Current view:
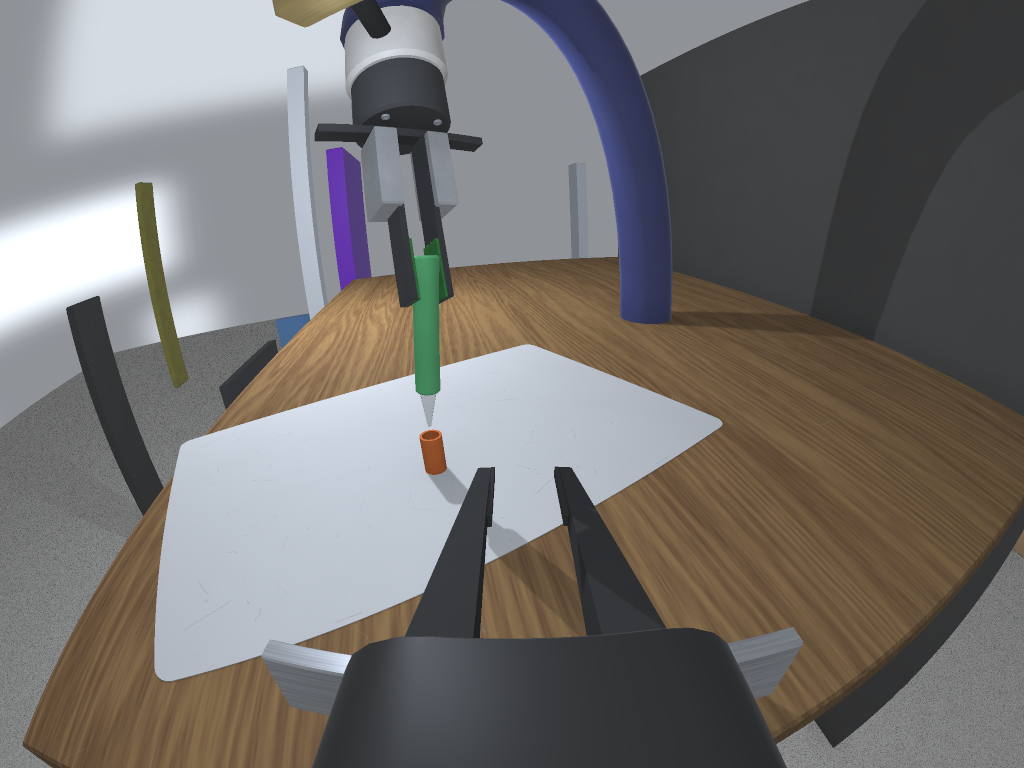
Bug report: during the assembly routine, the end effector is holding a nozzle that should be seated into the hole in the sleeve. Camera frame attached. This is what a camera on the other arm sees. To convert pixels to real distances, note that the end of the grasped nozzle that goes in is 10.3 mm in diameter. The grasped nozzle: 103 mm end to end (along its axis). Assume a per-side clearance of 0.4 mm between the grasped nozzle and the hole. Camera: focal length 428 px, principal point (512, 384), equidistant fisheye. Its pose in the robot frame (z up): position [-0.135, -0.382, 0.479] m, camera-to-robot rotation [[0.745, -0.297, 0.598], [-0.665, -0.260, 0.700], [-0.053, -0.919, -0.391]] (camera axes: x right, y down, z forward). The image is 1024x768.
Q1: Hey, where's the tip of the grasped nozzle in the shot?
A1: (429, 426)

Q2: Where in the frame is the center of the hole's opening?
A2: (430, 435)

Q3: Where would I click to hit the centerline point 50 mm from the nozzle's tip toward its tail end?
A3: (426, 347)

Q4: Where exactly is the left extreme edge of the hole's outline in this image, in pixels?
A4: (421, 436)

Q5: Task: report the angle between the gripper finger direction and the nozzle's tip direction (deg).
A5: 21 degrees

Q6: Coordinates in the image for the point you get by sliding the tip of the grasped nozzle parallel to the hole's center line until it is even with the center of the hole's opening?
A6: (430, 434)

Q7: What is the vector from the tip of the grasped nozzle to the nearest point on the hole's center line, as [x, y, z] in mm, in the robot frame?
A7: [-0.5, -0.4, 0.0]

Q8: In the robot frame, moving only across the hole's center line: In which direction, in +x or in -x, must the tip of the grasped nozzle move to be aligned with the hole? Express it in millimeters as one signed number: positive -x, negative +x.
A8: 1

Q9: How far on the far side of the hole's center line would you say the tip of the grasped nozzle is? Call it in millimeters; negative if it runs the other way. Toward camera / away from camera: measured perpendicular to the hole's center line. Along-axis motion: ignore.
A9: 1

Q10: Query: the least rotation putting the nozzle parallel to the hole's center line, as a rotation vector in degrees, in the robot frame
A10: [-1, -6, 0]

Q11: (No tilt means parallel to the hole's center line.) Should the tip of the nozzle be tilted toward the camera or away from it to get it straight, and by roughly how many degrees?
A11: Away from the camera, 2°
